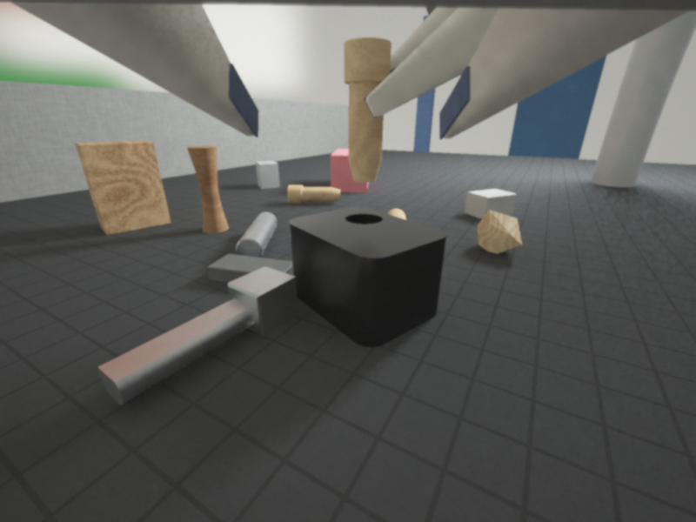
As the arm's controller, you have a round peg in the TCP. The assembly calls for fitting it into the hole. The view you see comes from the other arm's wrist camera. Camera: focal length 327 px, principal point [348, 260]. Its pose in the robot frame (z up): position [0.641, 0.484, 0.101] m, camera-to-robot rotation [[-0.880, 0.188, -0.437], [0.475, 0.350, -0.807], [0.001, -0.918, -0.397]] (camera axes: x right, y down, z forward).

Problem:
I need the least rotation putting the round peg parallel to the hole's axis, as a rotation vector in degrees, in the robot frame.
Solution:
[0, 0, 0]
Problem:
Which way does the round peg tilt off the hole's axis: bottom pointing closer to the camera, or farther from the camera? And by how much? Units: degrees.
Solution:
0°
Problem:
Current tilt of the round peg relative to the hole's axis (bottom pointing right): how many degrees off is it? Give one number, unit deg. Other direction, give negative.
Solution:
0
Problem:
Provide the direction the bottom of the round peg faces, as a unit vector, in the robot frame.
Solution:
[0.00, -0.01, -1.00]
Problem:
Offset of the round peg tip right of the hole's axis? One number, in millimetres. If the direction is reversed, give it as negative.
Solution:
0
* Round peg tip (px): [364, 180]
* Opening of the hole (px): [363, 218]
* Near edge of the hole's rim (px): [363, 224]
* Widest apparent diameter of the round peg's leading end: 22 px
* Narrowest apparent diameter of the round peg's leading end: 4 px
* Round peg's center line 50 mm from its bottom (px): [367, 68]
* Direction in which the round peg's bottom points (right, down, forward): [0.00, 0.91, 0.40]
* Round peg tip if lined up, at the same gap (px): [364, 180]
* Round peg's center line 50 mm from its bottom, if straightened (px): [366, 68]
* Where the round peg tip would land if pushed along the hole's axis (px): [363, 218]
